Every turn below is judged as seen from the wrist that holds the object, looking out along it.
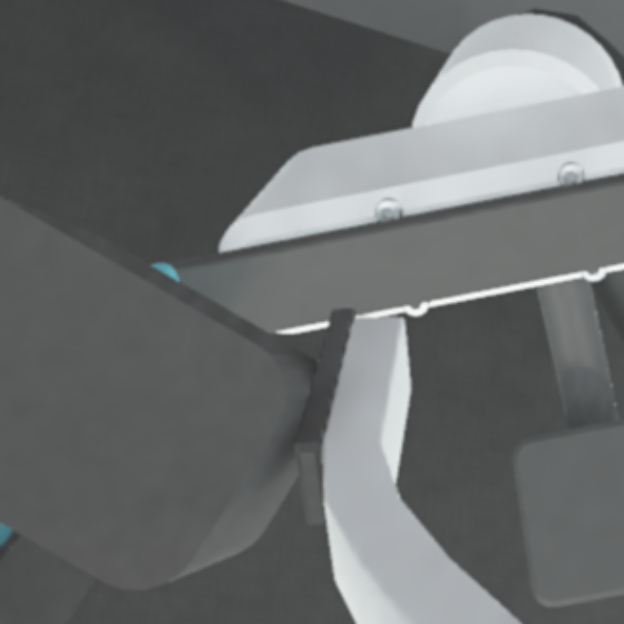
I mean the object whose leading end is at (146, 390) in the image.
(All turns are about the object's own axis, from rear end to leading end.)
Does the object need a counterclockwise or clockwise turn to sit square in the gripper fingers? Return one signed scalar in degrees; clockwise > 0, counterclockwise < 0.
-31

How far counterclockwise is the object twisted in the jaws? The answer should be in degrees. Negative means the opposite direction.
-31
